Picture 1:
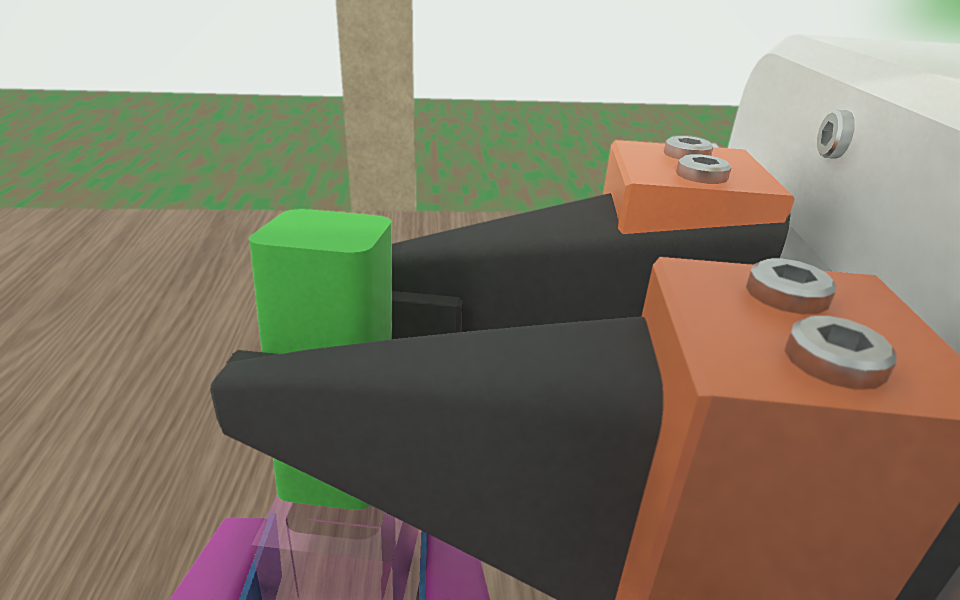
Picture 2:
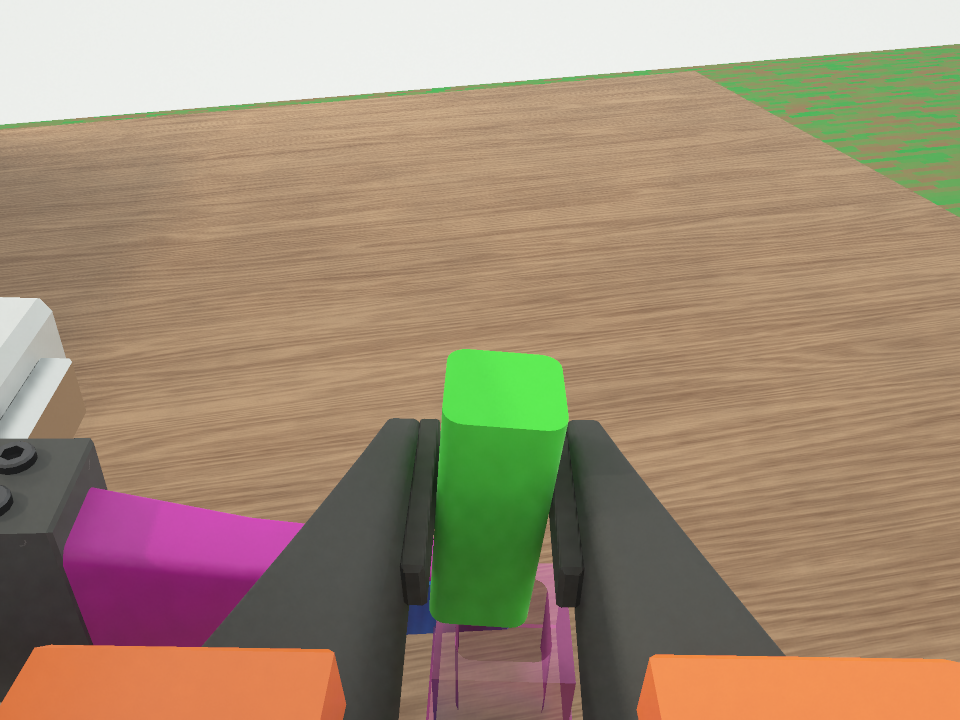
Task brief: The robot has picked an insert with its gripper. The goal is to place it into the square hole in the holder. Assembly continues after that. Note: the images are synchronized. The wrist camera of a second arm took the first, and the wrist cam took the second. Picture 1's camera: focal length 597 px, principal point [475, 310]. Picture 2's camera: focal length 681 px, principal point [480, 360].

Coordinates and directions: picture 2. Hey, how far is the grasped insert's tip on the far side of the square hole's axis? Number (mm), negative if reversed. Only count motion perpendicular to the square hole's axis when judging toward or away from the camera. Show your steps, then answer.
Picture 2: tip at [479, 582], square hole at [503, 617]
Picture 1: tip at [336, 471], square hole at [342, 498]
Let g be the gap along the axis, d the offset away from picture 2's camera, and s the offset to the right in picture 2
s ≈ -3.2 mm
In picture 2 it looks 3.7 mm out along the axis: 0.55 g + 0.83 d + 0.03 s = 3.7
In picture 1 it looks -0.4 mm across the axis (right is positive): -0.93 d + 0.38 s = -0.4
Solving: g = 8.2 mm, d = -0.9 mm
Answer: -0.9
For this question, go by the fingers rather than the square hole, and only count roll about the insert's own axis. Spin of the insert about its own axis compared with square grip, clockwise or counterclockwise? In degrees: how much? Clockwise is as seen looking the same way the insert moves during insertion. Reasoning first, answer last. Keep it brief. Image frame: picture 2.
Across its tip, its midline runs from [431, 579] to [526, 585]
Square in the fingers, that would run from [431, 579] to [526, 585]
So it's rolled about 0°
Answer: 0°
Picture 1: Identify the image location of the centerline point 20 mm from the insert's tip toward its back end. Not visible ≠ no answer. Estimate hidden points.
[329, 323]
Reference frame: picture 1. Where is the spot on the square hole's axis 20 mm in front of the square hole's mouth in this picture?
[331, 375]
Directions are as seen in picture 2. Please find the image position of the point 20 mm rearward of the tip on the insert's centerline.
[494, 465]
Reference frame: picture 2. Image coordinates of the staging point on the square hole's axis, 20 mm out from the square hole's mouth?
[509, 512]
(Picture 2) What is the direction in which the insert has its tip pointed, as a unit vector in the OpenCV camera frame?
[-0.08, 0.80, 0.59]
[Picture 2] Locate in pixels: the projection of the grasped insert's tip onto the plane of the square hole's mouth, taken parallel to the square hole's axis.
[478, 622]
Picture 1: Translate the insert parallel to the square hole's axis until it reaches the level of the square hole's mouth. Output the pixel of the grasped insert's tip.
[340, 518]
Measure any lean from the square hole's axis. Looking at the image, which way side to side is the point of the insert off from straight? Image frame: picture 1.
Left
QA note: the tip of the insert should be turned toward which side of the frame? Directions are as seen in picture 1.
Right
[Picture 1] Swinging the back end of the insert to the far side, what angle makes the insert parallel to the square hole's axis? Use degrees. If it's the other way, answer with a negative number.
-3
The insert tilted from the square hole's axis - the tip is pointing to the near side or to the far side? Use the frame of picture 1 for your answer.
near side
